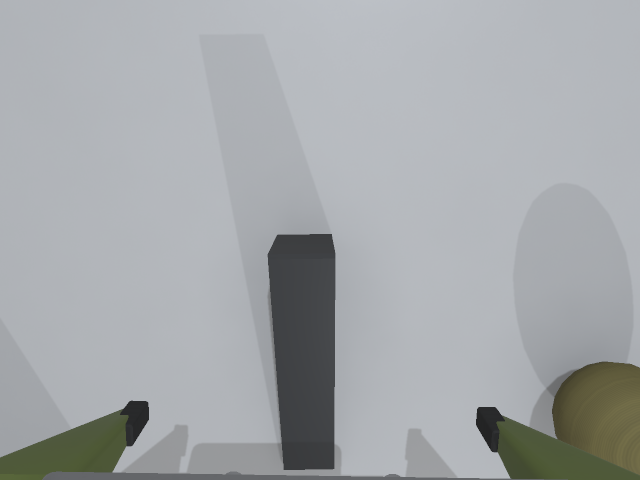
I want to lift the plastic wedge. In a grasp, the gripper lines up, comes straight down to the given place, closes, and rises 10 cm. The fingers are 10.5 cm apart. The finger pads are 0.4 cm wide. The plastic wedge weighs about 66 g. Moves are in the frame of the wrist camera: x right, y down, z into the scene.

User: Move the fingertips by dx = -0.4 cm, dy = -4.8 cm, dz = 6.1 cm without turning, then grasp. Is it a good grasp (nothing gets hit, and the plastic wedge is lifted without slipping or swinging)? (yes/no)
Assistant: yes

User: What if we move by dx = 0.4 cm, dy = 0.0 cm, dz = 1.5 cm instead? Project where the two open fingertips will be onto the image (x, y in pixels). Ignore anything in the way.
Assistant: (175, 395) and (473, 400)

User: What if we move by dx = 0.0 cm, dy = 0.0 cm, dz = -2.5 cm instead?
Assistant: (116, 443) and (505, 449)
